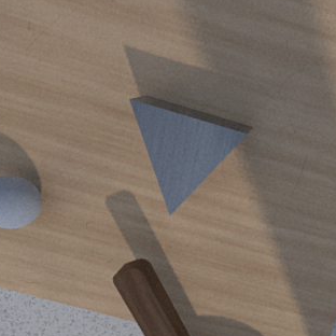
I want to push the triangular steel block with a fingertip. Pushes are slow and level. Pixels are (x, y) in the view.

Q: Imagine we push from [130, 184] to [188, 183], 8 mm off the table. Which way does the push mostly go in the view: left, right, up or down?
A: right

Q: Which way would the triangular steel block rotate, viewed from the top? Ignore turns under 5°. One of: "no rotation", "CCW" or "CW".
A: CCW
